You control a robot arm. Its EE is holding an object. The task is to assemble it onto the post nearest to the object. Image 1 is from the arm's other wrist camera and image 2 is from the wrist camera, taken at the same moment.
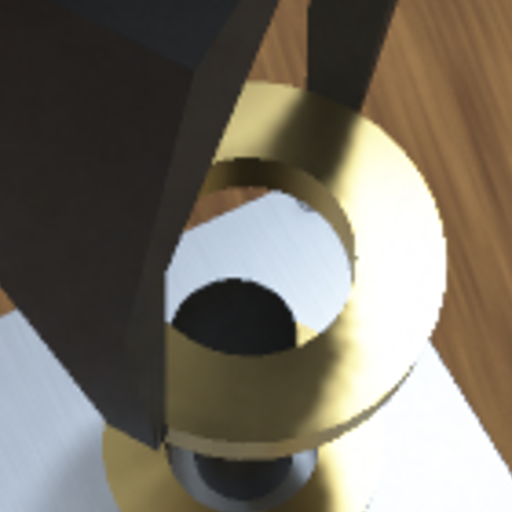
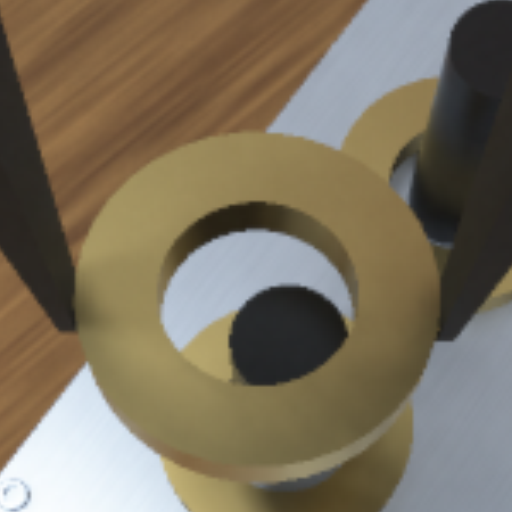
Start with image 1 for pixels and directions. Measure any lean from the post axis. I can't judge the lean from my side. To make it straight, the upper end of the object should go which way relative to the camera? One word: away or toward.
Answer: away
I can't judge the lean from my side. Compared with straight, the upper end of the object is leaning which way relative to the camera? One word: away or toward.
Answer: toward
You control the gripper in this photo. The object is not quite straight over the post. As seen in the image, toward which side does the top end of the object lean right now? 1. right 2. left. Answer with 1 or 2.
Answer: 1
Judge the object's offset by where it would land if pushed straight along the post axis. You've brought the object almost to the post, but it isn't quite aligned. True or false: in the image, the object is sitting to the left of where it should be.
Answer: False
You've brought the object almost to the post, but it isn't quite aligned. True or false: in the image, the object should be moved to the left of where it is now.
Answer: True
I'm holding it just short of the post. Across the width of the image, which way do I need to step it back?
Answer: To the left.
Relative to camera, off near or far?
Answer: Far
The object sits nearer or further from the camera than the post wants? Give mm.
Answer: Further, 4 mm.
